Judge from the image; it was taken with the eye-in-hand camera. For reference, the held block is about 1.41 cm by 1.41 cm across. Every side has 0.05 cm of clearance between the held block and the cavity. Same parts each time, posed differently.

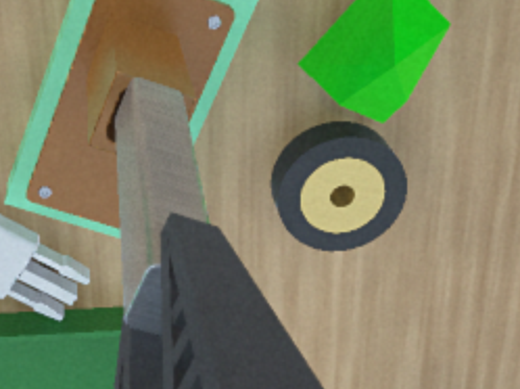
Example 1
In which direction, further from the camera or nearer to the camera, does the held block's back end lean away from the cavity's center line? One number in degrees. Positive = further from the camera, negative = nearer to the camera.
2

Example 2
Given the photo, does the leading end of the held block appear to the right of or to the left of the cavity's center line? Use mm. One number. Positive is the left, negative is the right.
-2.4

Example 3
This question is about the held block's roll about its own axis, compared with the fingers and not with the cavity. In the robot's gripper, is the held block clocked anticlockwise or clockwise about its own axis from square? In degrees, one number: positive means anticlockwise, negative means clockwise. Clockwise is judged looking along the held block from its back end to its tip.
0

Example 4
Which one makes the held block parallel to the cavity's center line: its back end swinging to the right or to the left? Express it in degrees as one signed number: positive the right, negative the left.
1

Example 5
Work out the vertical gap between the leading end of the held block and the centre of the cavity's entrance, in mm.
1.6

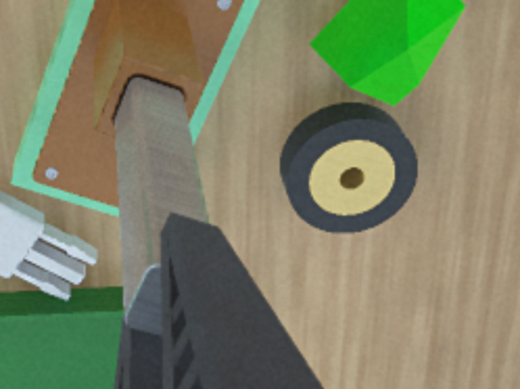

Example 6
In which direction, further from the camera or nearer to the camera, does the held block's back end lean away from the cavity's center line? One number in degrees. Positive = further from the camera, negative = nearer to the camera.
0

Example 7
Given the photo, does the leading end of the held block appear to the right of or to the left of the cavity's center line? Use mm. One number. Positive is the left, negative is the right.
0.0

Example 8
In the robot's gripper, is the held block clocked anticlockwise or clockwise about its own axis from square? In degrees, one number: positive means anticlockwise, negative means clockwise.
0

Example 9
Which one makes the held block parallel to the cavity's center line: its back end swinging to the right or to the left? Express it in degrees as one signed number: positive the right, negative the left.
0

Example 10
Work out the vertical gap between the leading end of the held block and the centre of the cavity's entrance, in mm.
0.4

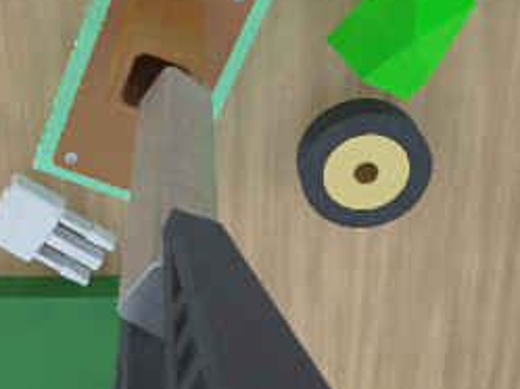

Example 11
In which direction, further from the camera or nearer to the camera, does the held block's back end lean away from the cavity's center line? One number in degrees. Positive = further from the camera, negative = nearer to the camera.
3

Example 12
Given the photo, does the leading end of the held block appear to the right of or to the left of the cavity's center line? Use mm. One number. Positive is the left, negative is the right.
-5.2

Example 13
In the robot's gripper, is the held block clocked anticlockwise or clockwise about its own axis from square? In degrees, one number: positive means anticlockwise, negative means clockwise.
-12

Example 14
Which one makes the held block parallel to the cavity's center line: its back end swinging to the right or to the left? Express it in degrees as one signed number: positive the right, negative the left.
1

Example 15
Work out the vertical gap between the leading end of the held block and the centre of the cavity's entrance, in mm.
12.4
